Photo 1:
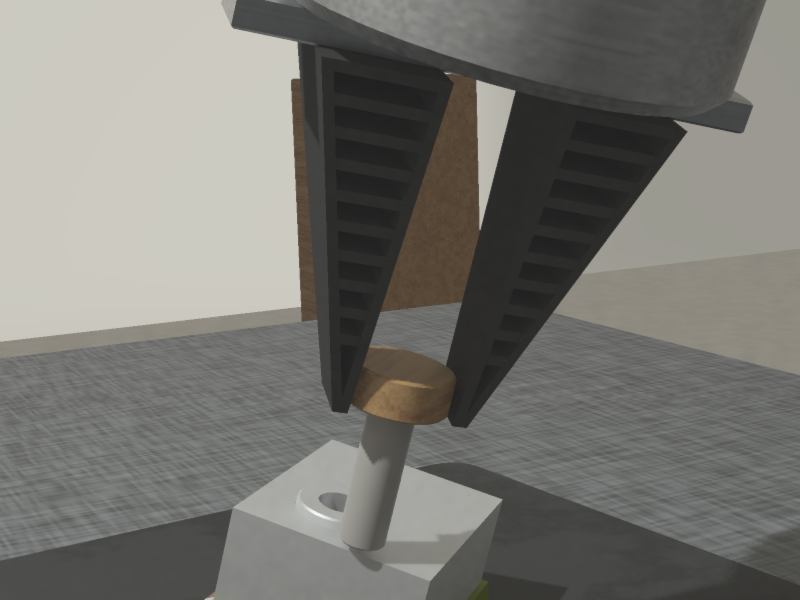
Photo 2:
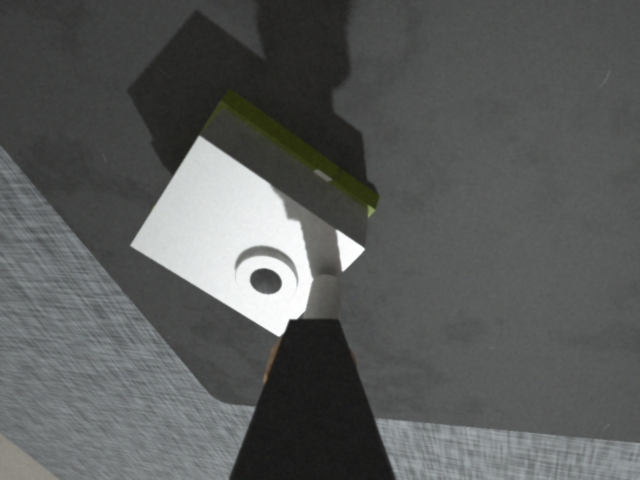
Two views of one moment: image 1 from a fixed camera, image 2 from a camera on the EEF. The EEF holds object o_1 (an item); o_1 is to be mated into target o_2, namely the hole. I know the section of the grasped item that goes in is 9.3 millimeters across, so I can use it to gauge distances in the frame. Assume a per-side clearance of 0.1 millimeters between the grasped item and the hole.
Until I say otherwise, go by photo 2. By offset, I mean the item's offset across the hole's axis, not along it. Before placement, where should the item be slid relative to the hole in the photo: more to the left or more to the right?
It should be slid more to the left.
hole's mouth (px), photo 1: x=341, y=502
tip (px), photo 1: x=361, y=541
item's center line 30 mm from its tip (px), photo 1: x=395, y=398
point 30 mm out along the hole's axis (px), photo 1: x=372, y=367
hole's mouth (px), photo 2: x=265, y=281
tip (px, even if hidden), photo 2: x=327, y=286
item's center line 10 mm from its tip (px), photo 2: x=322, y=309
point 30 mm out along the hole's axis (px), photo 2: x=239, y=358
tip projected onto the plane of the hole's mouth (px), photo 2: x=327, y=286
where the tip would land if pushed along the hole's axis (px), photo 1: x=361, y=542

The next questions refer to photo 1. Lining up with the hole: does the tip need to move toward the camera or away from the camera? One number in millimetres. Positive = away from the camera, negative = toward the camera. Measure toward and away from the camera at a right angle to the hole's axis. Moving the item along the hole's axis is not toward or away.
16.6

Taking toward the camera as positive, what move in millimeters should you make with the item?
-16.6 mm

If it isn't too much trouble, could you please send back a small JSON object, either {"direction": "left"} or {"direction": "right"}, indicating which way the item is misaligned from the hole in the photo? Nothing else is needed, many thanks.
{"direction": "right"}

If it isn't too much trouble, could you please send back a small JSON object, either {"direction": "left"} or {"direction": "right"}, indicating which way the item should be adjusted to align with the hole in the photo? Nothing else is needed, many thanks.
{"direction": "left"}
